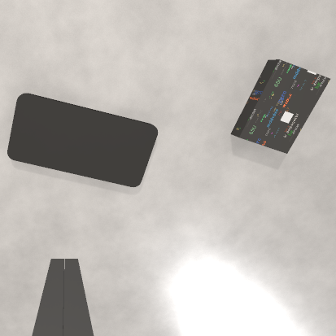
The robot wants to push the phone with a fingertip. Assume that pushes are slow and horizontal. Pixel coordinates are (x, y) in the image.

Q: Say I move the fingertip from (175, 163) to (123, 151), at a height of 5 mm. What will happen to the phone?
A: It slides along with almost no turn.
